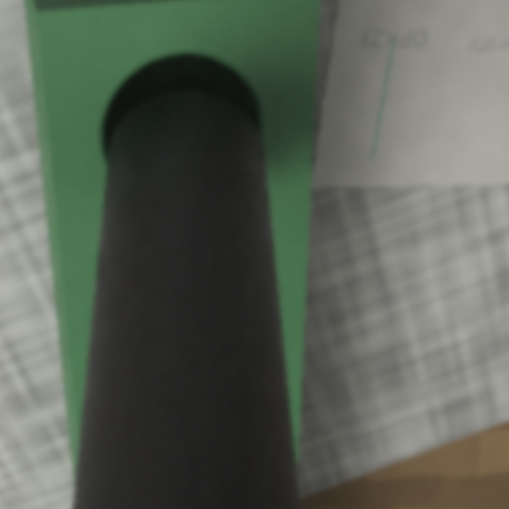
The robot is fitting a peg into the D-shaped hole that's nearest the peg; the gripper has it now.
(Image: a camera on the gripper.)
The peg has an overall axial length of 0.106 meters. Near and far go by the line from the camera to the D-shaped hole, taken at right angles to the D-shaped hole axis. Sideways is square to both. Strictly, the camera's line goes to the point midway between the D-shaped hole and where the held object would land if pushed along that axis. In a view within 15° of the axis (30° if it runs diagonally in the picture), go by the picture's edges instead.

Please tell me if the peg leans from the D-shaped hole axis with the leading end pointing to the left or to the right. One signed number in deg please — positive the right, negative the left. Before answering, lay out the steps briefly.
Leading end at [186, 163]
50 mm back along its center line: [186, 340]
If it were straight, that would be at [254, 326]
The difference has a component of 67.9 px to the left
At about 7.41 px/mm, that's 67.9 / 7.41 = 9.2 mm
Its tail end leans asin(9.2 / 50) = 11° that way, so its leading end points to the right
Answer: 11
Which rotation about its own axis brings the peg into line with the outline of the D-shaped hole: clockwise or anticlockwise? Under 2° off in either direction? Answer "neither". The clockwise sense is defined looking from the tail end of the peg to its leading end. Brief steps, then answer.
Across its leading end, its midline runs from [108, 163] to [264, 163]
Matched to the D-shaped hole, that would run from [108, 164] to [264, 162]
So it's rolled about 1° clockwise
Answer: neither
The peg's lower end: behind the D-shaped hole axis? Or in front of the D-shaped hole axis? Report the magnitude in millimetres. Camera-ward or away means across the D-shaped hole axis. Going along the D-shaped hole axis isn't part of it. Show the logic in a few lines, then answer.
Leading end at [186, 163], D-shaped hole at [182, 132]
Gap along the axis ≈ 3.9 mm
Pushed straight in, it lands at [182, 153]
Its miss has a component of 19.1 px away from the viewer
Scale that way ≈ 5.47 px/mm
Offset = 19.1 / 5.47 = 3.5 mm
Answer: behind, 3.5 mm
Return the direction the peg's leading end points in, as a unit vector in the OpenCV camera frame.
[0.00, -0.66, 0.76]
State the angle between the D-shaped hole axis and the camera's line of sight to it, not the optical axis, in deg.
26°
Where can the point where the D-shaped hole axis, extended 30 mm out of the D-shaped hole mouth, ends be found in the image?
[219, 217]
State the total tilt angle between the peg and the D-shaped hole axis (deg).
11°
